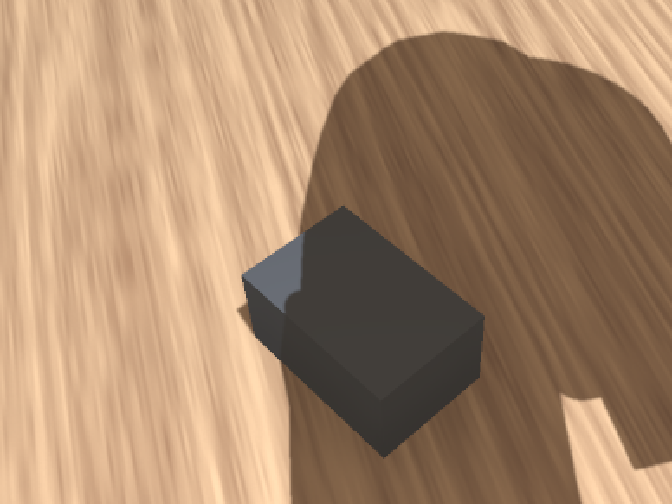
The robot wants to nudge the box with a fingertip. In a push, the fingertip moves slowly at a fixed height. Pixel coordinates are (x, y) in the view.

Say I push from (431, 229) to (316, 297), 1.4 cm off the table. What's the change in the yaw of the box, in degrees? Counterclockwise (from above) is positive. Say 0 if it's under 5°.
36
